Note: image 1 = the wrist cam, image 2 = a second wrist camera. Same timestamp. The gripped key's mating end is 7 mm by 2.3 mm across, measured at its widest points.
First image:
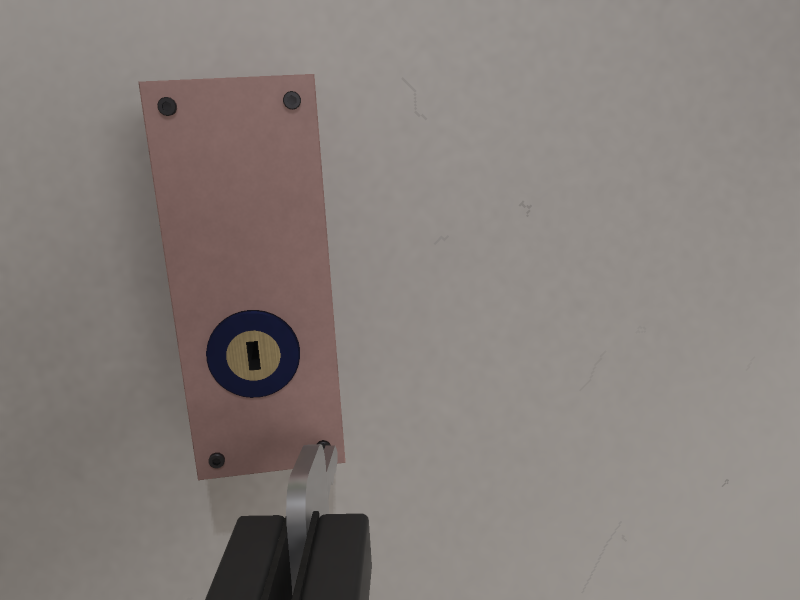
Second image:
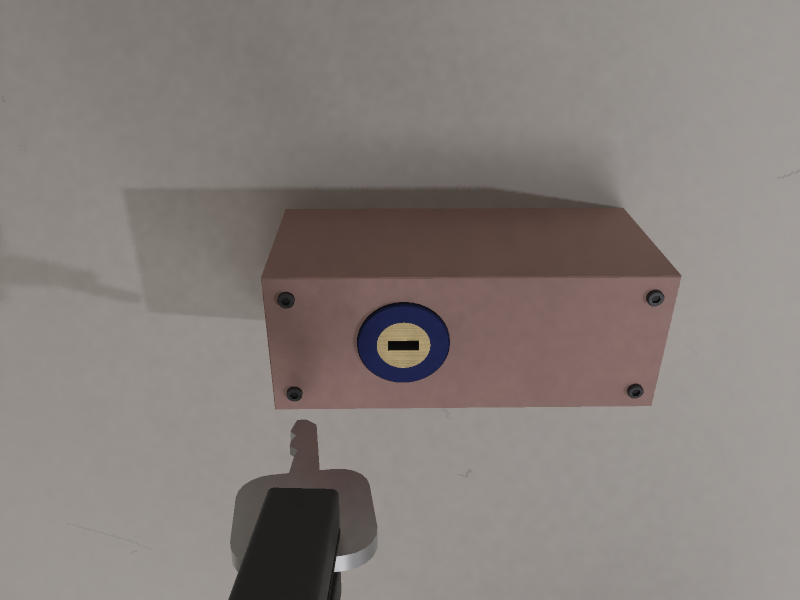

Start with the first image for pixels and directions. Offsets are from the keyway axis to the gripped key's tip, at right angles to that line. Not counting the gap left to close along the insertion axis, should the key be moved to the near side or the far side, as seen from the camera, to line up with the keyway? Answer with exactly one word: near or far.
near
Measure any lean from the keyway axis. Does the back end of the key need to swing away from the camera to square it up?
Yes
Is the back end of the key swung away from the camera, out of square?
No
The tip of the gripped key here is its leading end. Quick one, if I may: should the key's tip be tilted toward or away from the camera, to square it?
Toward
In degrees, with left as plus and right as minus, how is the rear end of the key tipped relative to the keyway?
+10°
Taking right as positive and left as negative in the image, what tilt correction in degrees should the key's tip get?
-10°
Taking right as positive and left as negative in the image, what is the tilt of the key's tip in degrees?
10°
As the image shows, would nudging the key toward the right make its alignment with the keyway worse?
Yes
